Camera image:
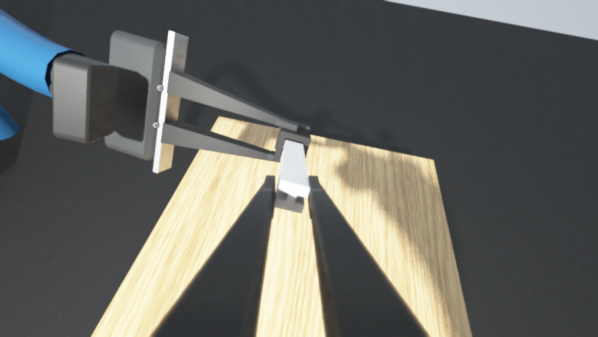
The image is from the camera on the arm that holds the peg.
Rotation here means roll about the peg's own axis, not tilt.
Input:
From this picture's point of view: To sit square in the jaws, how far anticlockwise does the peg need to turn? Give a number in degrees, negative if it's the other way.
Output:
14

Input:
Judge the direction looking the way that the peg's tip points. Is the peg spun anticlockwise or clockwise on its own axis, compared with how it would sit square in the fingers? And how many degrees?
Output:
clockwise, 14 deg

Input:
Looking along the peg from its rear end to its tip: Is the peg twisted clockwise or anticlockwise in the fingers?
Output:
clockwise
